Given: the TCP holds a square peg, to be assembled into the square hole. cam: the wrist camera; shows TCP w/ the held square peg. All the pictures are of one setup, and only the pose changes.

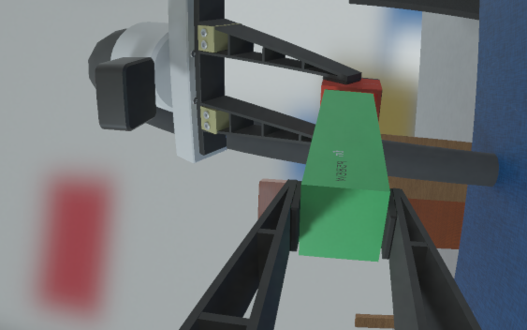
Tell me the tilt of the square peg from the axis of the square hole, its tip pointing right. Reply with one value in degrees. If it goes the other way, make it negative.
0.0

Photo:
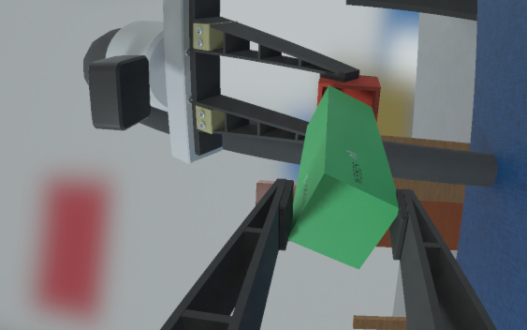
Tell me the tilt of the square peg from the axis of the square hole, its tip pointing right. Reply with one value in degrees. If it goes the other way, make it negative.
-1.9

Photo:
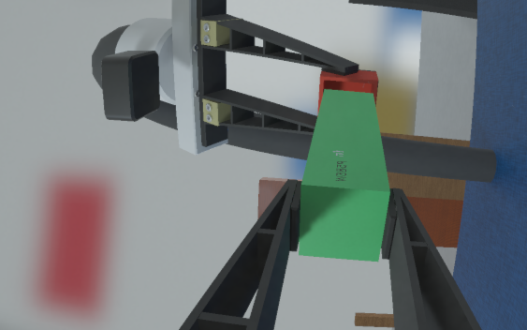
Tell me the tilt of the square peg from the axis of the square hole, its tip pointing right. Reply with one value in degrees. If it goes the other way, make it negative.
0.0

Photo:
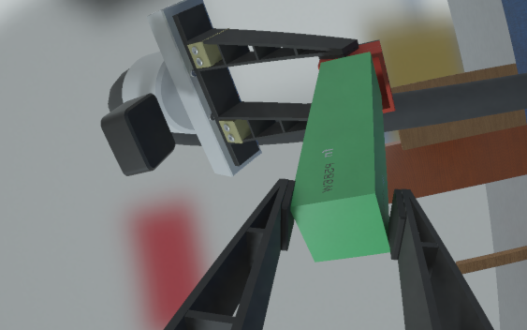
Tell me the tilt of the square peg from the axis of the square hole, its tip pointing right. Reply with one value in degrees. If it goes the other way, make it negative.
0.6

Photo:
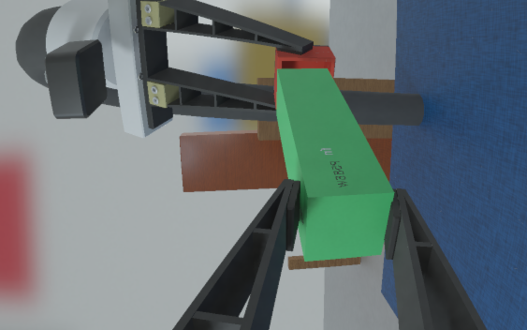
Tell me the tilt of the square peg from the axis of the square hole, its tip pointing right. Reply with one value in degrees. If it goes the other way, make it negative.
-1.3
